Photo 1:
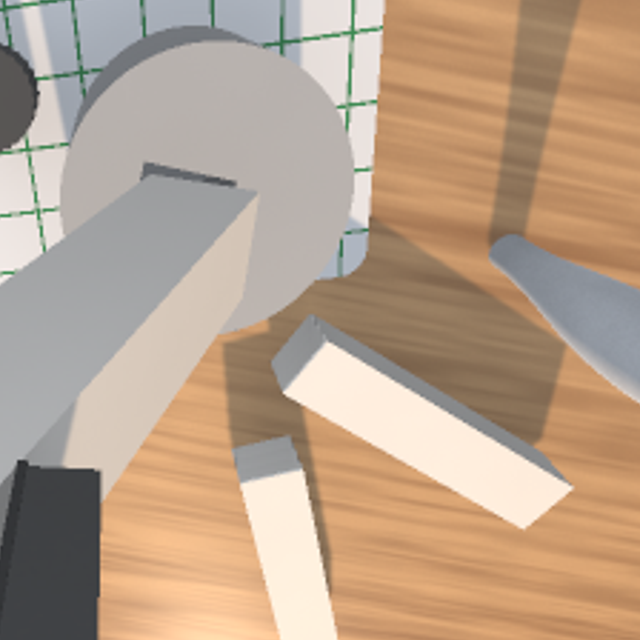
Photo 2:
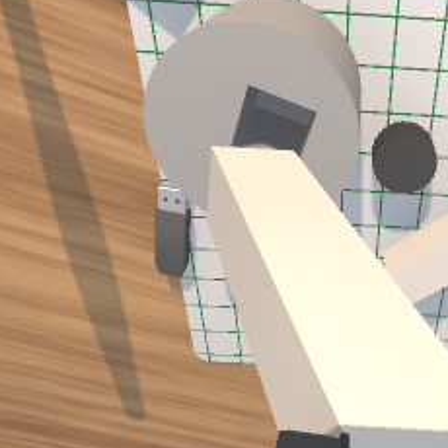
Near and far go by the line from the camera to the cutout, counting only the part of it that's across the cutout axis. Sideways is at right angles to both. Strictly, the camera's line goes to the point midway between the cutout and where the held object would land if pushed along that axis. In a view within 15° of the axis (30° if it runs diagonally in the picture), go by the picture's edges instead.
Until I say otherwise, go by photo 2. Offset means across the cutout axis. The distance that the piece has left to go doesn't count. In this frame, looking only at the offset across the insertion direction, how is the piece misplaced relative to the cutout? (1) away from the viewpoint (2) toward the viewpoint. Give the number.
1

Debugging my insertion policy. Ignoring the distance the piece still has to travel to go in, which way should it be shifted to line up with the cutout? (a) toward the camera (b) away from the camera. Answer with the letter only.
a

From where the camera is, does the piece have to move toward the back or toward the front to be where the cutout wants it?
front

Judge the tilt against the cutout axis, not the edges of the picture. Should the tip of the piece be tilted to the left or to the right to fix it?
The tip should be tilted to the right.

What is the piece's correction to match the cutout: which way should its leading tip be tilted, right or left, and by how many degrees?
Right, 22 degrees

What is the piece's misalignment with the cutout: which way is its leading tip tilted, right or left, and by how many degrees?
Left, 22 degrees

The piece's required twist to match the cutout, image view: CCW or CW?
CW
